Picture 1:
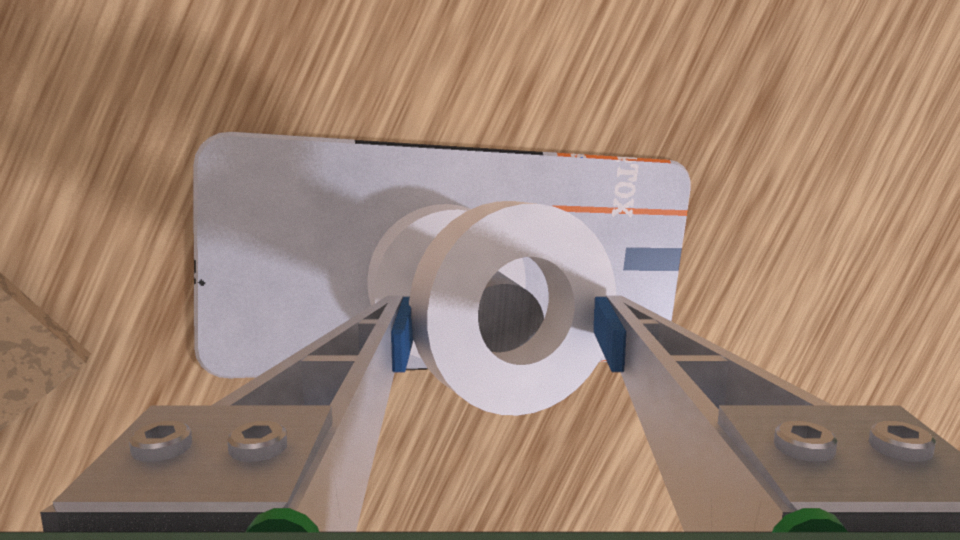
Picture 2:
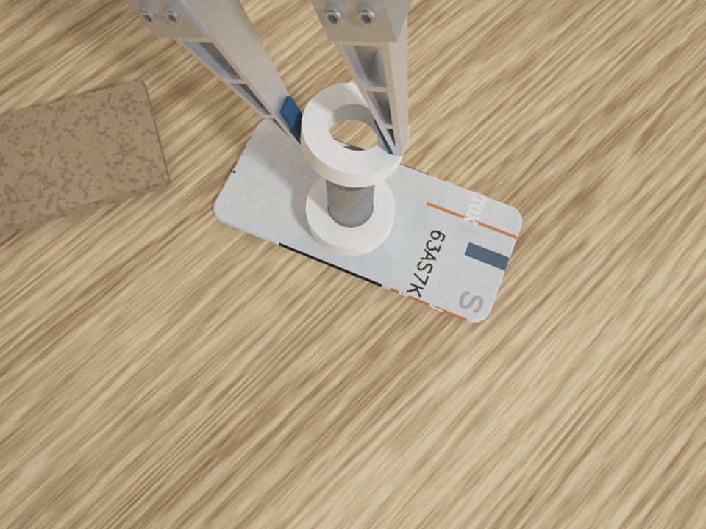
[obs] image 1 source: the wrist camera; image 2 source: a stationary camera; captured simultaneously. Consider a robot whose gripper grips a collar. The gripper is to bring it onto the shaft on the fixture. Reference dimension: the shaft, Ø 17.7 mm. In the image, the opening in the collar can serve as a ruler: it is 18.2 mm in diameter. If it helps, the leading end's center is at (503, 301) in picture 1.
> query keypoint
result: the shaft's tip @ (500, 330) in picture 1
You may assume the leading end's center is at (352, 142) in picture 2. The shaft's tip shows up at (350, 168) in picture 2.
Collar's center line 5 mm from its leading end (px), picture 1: (517, 307)
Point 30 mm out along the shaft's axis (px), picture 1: (572, 392)
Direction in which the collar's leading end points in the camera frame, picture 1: [-0.43, -0.14, 0.89]
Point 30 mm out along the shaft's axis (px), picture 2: (349, 118)
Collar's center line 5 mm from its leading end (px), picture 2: (354, 133)
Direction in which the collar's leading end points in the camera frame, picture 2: [-0.14, 0.36, 0.92]
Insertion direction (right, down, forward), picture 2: [-0.01, 0.33, 0.95]
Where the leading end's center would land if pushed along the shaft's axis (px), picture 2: (352, 150)
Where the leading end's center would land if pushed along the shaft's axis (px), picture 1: (493, 294)

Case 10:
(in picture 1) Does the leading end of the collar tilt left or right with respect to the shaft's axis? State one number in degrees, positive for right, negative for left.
-6

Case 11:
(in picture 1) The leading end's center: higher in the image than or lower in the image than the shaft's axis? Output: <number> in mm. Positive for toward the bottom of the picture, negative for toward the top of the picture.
-7.1

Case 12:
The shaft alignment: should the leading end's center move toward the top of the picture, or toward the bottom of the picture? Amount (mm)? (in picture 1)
Down, 7.1 mm

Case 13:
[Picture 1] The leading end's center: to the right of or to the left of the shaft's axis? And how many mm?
Left, 1.5 mm

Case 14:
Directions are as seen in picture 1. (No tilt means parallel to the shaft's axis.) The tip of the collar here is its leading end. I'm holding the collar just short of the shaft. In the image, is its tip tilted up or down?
Down

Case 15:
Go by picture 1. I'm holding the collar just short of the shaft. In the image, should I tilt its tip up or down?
Up
